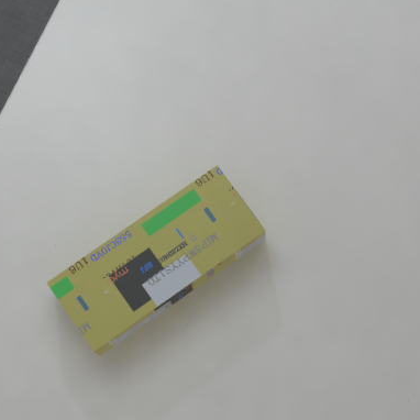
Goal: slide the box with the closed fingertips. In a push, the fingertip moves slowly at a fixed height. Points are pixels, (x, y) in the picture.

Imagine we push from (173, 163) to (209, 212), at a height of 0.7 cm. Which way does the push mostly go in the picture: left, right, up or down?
down

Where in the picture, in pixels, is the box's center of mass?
(158, 260)

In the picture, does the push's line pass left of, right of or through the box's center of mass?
Right of it

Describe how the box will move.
It slides, and turns clockwise by about 20° (seen from above).
